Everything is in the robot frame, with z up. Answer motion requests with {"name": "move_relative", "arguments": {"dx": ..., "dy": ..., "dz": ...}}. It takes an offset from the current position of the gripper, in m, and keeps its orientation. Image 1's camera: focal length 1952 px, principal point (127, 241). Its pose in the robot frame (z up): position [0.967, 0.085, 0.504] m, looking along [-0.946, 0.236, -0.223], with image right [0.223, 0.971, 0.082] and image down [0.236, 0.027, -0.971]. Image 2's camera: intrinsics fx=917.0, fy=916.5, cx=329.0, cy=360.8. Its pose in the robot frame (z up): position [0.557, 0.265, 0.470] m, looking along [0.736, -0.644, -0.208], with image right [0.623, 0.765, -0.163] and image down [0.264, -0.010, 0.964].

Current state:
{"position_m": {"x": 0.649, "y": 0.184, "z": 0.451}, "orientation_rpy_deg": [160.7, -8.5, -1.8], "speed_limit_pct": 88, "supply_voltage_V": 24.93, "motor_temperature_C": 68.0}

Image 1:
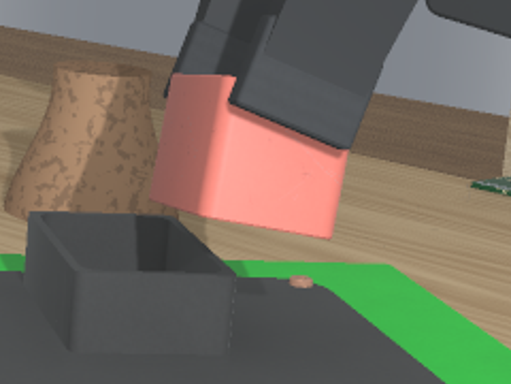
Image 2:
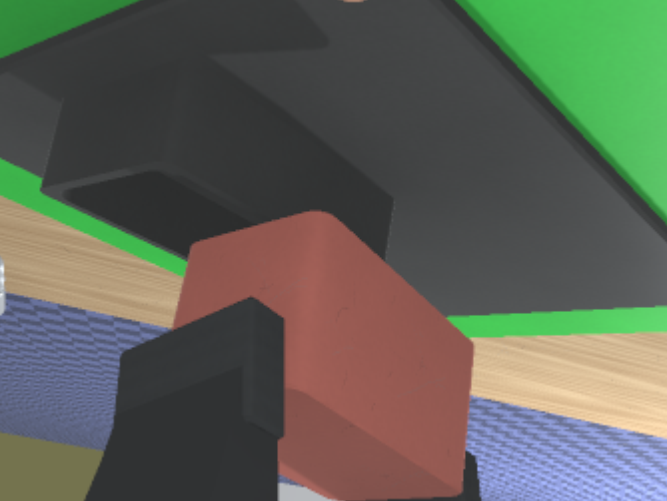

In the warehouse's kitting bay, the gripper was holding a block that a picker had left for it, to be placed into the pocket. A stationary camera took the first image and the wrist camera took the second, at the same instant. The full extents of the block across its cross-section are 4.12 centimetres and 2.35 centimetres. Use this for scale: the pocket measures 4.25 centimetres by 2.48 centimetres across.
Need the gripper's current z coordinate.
0.451 m

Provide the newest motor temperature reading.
68.0 C
